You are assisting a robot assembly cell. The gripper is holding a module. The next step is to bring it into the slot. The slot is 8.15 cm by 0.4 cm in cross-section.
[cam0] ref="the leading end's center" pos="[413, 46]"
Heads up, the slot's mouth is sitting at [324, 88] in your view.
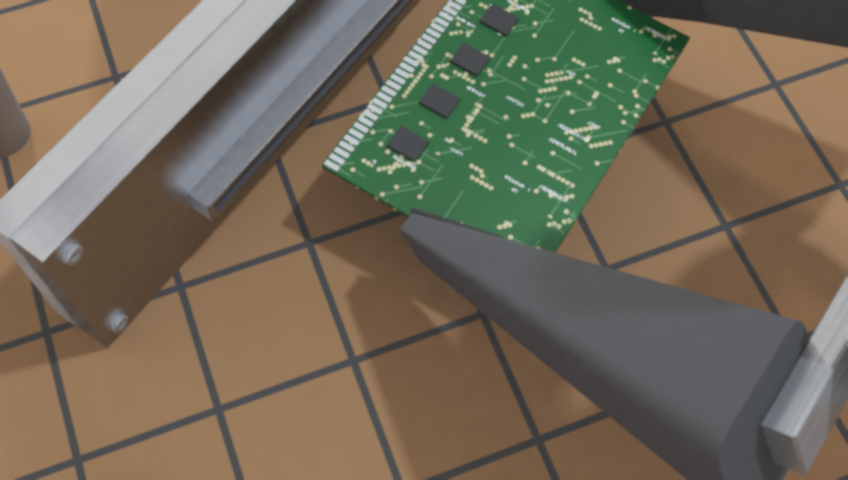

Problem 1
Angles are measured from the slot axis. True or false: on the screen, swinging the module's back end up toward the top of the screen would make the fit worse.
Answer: True

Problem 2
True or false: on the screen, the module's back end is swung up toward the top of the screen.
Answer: True

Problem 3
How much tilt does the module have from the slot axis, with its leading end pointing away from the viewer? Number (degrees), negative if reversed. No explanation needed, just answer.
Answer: -4

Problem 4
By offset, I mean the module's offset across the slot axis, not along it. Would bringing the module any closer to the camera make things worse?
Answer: No

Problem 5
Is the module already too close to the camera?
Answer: No

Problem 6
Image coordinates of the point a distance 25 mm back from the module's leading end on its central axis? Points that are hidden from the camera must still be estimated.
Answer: [501, 94]

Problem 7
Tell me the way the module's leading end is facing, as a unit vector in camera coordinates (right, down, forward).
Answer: [-0.85, -0.49, 0.20]

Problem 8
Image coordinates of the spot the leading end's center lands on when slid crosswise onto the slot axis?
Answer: [363, 113]

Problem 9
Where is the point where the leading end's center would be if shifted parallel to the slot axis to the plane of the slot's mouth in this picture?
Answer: [374, 23]

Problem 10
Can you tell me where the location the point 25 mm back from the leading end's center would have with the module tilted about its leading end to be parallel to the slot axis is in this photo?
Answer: [498, 96]
